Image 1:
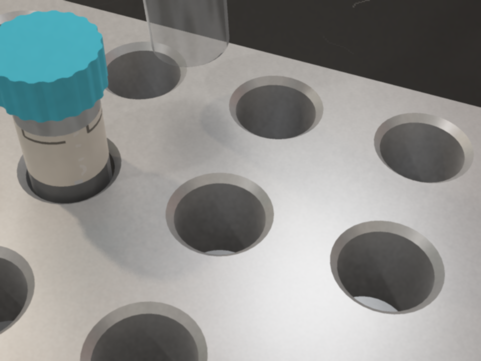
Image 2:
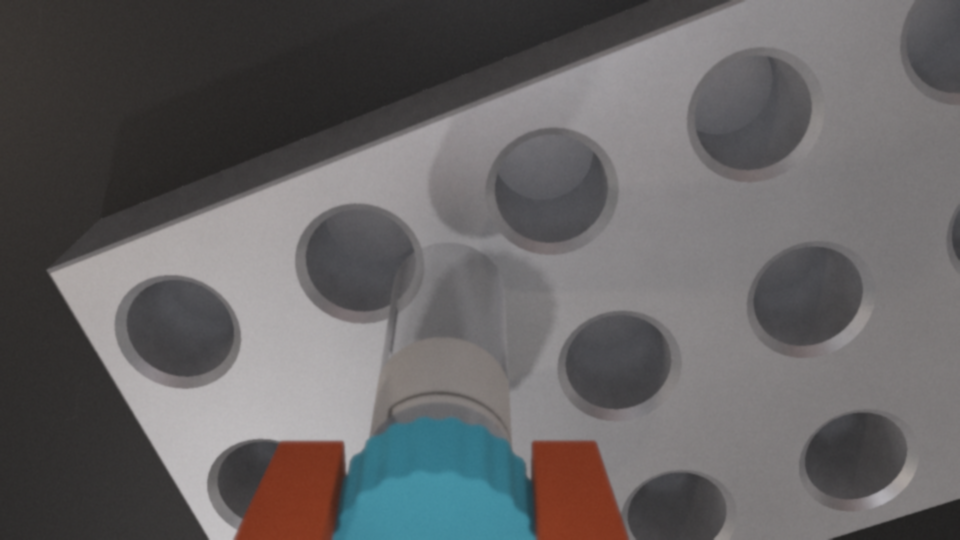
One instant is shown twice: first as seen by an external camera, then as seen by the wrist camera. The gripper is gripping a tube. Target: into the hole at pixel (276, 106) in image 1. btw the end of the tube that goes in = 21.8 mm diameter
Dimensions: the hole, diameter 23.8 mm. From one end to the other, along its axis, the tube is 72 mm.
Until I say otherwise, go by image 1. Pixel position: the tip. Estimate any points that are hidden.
(190, 42)

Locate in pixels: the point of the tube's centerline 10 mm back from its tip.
(186, 14)

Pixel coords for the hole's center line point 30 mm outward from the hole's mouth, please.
(282, 21)

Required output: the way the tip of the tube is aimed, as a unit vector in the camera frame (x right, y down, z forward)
[0.04, 0.61, 0.79]

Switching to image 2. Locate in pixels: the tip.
(448, 289)

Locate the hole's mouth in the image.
(552, 192)

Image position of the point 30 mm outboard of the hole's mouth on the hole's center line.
(562, 243)

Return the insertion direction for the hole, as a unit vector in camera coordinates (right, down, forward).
[0.00, -0.38, 0.93]

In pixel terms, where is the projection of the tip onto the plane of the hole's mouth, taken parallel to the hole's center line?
(451, 254)

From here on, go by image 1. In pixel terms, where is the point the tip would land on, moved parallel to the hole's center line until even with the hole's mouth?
(192, 95)

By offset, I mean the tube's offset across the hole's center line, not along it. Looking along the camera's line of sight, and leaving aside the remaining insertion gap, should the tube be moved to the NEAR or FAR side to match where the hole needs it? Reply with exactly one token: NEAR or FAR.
NEAR

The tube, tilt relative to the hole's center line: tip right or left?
right

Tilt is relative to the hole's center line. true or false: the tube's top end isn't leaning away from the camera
true

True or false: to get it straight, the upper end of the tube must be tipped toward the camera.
False
